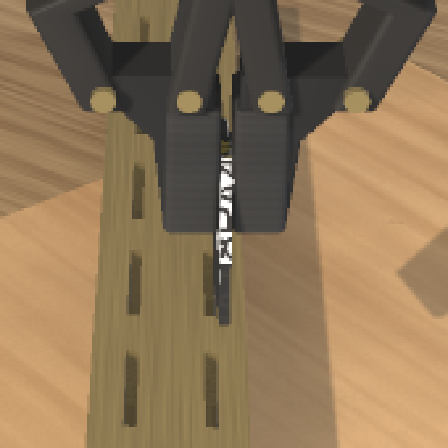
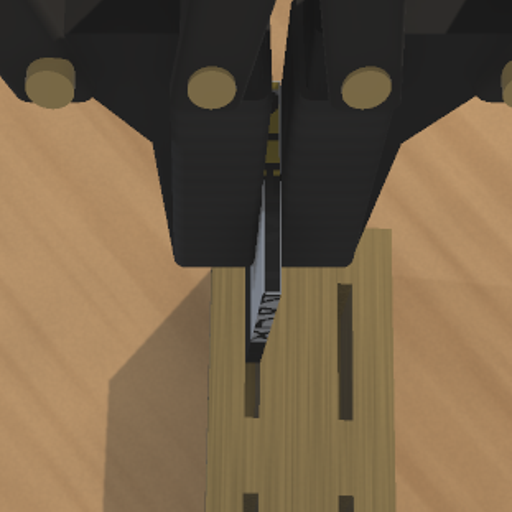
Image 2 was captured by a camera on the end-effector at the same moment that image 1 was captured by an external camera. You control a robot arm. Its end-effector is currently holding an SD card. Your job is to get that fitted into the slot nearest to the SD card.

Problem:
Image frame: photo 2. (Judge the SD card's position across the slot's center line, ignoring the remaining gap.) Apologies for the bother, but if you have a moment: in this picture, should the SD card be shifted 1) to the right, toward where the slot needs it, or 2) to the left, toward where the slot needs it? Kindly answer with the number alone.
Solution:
1
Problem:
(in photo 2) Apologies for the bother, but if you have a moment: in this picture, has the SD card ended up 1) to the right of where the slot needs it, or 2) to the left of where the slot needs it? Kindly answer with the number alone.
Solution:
2
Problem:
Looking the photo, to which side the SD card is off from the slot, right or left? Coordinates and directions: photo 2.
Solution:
Left
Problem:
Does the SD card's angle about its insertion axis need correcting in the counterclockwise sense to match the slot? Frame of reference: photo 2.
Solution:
No.
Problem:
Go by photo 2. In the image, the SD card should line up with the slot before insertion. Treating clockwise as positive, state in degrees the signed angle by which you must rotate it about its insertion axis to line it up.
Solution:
+2°
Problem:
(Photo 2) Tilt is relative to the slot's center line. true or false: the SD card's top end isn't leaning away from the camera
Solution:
true
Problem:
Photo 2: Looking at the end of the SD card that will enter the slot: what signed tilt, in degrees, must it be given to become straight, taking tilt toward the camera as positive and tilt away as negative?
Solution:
11°
